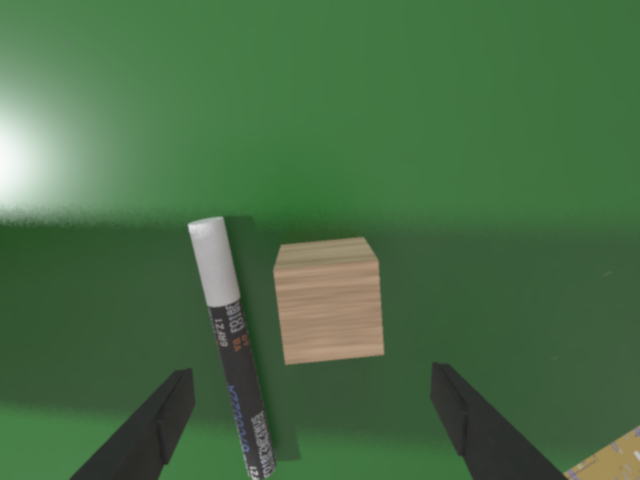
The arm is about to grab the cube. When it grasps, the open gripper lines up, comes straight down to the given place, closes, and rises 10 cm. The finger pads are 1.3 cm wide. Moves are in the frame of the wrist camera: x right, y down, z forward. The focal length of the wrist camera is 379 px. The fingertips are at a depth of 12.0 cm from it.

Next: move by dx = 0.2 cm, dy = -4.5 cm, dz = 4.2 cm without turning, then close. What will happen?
It slips out as the fingers close.

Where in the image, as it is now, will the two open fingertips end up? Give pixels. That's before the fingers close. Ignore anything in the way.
(232, 241) and (406, 238)
